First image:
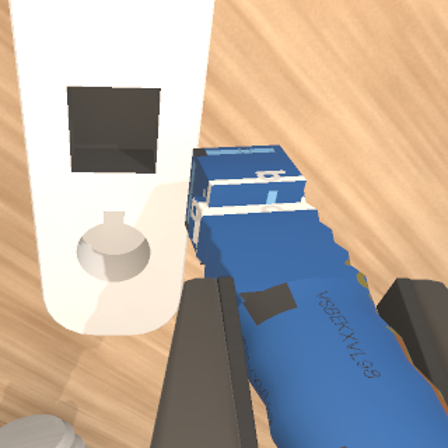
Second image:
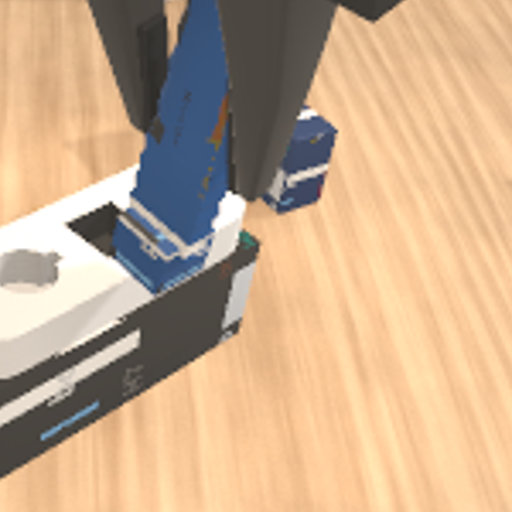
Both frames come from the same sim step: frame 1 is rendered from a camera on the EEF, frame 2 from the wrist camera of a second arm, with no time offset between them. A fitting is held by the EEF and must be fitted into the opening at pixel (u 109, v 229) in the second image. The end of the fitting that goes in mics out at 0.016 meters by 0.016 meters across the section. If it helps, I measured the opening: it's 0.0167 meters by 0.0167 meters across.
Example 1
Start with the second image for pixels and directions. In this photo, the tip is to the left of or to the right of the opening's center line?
right
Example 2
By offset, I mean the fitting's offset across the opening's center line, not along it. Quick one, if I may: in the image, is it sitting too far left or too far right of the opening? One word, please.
right
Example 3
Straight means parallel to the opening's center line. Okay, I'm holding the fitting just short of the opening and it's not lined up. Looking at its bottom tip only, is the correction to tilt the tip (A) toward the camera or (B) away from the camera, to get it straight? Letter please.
A
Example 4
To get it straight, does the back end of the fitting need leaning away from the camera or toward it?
Away from the camera
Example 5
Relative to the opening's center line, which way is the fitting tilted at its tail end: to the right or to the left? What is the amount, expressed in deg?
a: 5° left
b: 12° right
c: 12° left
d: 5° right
d
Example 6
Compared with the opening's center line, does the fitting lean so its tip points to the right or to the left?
left
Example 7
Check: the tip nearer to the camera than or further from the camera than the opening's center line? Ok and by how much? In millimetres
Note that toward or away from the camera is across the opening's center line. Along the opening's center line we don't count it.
nearer, 19.2 mm
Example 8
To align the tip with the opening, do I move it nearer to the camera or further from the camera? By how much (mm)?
further, 19.2 mm
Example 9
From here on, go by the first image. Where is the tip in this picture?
(228, 184)
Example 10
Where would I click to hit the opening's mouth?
(113, 132)
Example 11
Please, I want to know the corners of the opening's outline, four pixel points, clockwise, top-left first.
(66, 86), (160, 88), (155, 173), (71, 172)
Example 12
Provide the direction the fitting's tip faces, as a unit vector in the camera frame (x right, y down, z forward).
[-0.16, -0.67, 0.72]
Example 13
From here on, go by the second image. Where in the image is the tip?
(155, 263)
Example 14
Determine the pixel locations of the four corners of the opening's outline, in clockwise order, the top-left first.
(63, 224), (110, 201), (156, 233), (108, 258)
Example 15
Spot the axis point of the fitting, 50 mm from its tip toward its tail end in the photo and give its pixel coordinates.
(206, 94)
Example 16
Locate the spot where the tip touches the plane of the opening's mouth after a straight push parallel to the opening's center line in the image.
(151, 284)
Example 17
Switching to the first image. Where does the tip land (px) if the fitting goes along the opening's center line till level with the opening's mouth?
(223, 167)
